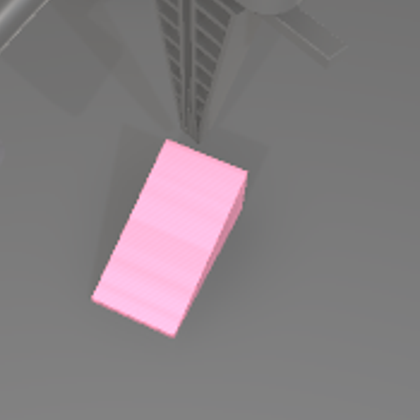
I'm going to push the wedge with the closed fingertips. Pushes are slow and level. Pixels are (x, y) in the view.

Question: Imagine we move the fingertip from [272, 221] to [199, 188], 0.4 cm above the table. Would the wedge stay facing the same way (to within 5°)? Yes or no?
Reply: No
